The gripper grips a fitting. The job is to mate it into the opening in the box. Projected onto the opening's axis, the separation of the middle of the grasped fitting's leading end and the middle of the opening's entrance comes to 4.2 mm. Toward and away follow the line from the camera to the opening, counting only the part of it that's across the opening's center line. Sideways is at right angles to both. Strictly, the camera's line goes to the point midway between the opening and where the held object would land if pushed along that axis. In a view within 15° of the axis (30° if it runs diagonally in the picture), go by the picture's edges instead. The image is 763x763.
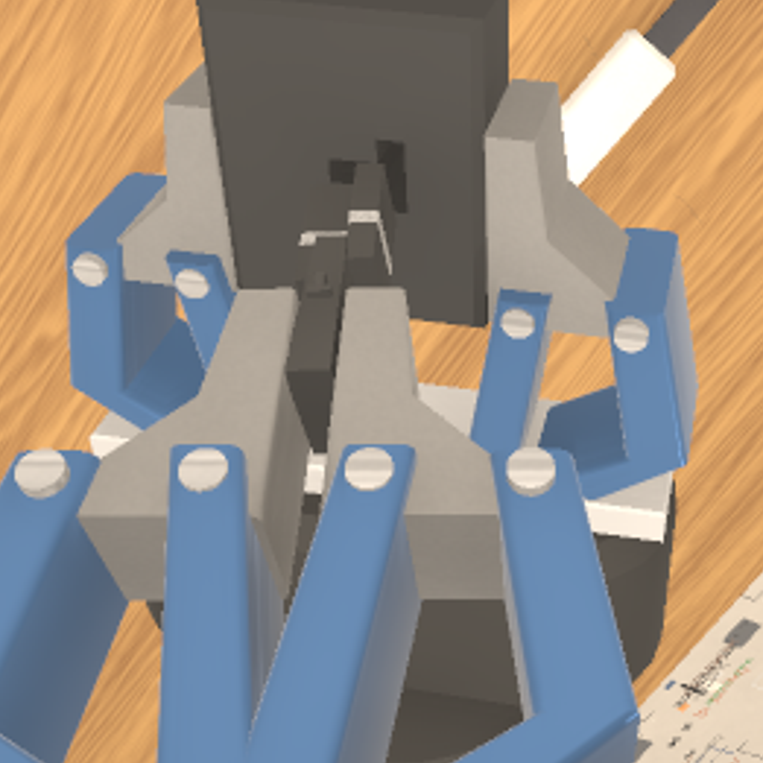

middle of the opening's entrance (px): x=367, y=174
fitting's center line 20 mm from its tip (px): x=334, y=316

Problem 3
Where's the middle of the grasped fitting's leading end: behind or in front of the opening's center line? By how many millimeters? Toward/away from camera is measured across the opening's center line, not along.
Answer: behind, 0.8 mm

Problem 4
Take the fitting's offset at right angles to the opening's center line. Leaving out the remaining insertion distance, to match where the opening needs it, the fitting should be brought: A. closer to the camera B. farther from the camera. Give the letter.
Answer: A
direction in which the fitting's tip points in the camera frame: [-0.01, -0.80, 0.61]
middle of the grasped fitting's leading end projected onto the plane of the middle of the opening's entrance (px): x=361, y=176

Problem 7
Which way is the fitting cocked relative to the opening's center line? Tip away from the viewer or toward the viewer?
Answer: toward
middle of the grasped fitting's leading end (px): x=351, y=192
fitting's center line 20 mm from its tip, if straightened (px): x=296, y=275
